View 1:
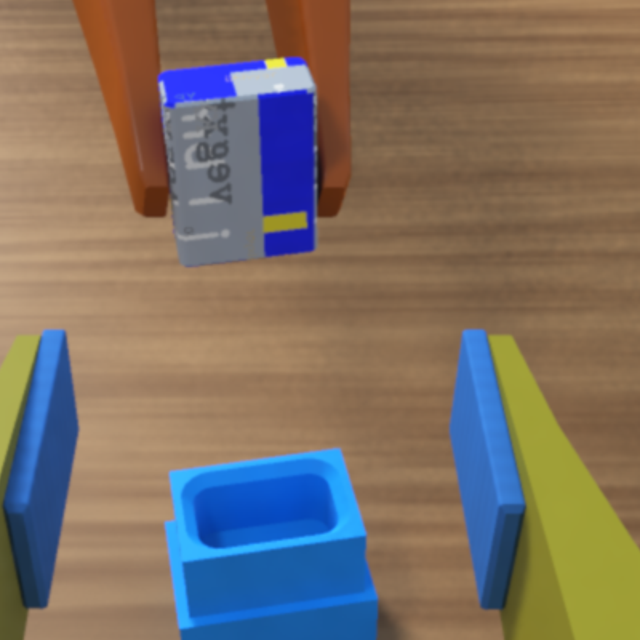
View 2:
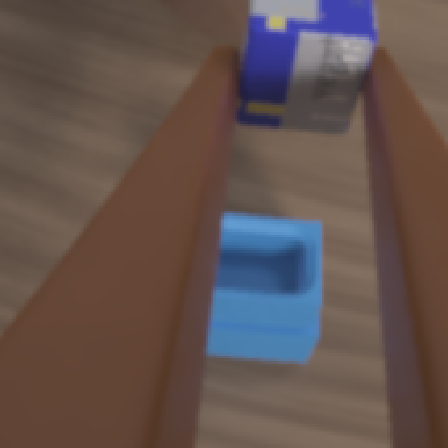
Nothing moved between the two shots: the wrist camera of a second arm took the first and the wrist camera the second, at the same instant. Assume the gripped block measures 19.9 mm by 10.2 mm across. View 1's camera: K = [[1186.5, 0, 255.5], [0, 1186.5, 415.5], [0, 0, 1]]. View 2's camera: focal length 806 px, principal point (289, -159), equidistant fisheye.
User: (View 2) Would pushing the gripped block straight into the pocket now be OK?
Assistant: Yes. It's lined up and straight, so push it straight in.

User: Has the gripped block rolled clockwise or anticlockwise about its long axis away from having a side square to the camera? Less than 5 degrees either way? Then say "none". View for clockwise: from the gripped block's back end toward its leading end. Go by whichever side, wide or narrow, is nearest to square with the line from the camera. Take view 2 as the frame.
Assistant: Anticlockwise
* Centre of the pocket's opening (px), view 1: (264, 502)
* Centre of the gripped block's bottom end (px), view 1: (244, 241)
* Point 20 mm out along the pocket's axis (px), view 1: (260, 418)
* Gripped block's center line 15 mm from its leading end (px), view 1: (239, 149)
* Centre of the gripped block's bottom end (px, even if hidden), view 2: (292, 109)
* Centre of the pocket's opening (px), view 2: (252, 256)
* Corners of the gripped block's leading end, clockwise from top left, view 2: (240, 83), (344, 94), (345, 134), (236, 124)
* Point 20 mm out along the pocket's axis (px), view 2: (262, 214)
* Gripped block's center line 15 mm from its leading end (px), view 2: (304, 54)
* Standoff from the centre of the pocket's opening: 56.0 mm
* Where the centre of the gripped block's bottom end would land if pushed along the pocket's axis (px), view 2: (257, 252)
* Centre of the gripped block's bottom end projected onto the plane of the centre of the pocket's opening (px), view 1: (259, 508)

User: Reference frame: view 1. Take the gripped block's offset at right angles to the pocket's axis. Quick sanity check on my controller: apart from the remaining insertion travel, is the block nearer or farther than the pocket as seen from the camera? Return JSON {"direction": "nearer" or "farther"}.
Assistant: {"direction": "nearer"}

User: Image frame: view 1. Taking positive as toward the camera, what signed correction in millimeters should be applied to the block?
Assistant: -1.5 mm
